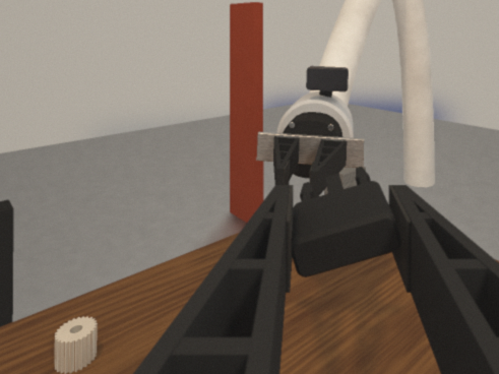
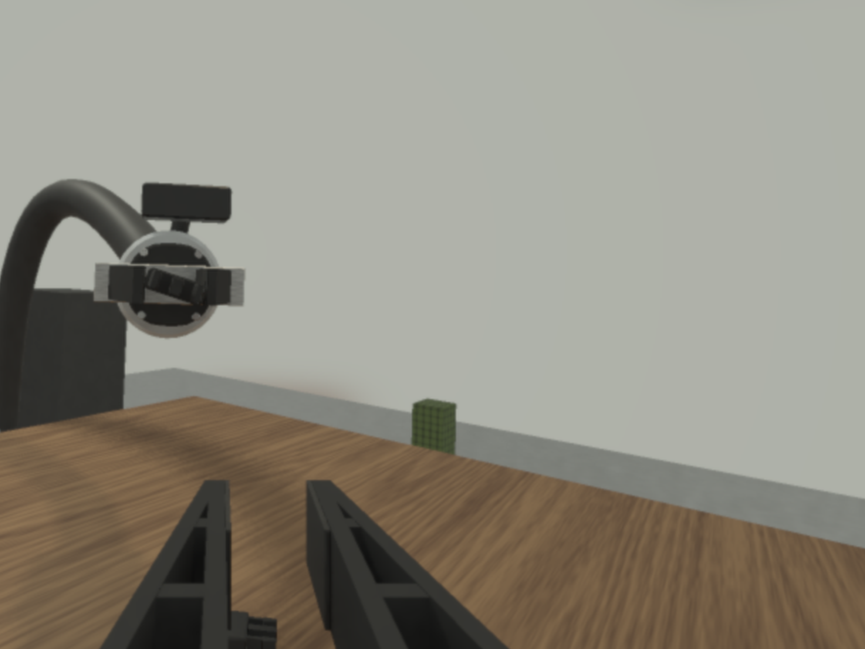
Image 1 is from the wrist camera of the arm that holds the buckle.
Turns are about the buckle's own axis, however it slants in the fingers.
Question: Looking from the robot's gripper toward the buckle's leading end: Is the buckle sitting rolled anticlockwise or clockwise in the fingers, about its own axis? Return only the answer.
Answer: anticlockwise
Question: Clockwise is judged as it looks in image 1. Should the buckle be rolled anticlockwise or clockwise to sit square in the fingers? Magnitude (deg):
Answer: 16° clockwise
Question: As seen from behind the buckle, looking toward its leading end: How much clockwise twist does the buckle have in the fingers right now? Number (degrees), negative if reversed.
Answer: -16
